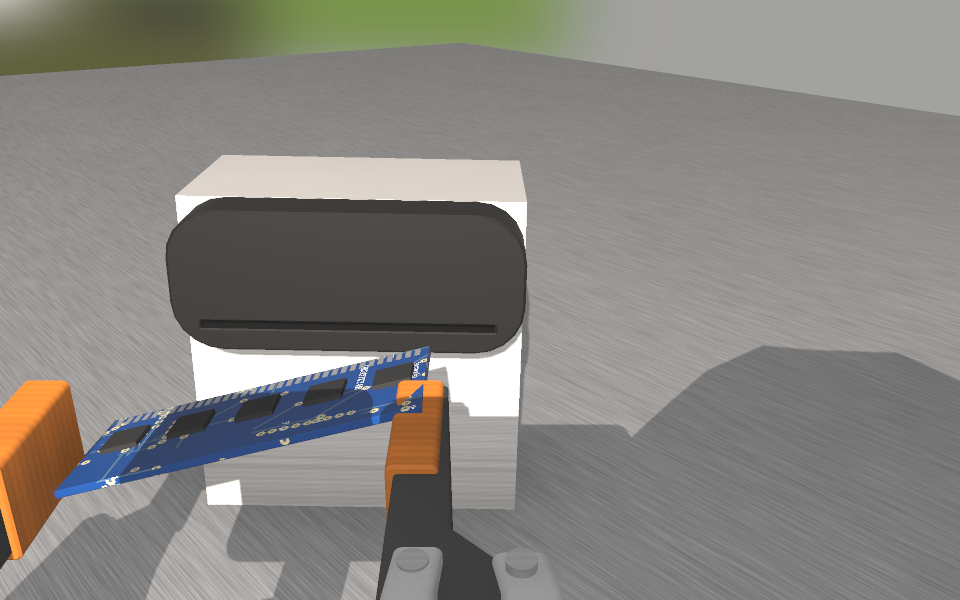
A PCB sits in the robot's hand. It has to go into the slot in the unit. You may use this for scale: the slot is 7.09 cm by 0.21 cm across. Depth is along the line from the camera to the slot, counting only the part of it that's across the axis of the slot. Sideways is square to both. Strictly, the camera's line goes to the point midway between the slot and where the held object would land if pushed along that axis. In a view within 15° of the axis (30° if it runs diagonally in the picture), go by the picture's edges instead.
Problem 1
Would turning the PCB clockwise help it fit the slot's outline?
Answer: Yes.

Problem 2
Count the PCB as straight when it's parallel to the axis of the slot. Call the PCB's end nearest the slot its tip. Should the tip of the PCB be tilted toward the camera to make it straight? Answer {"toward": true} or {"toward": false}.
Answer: {"toward": true}

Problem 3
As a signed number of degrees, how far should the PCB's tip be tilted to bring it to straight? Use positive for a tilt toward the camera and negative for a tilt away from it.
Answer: +4°

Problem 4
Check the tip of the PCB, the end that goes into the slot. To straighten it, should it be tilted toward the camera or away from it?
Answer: Toward the camera

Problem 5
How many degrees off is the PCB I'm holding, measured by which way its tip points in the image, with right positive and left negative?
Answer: 2°

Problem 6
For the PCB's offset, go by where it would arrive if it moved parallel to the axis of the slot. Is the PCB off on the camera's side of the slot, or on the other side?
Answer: the other side

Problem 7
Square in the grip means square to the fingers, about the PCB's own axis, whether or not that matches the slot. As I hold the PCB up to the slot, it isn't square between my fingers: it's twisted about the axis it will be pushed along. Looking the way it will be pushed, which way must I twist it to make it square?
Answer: Clockwise

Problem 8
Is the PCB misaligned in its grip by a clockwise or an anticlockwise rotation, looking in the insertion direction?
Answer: Anticlockwise

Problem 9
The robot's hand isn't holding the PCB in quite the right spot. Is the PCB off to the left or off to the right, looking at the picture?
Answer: It's off to the left.

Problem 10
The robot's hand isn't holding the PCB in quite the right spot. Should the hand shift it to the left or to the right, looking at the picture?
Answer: It should shift it to the right.
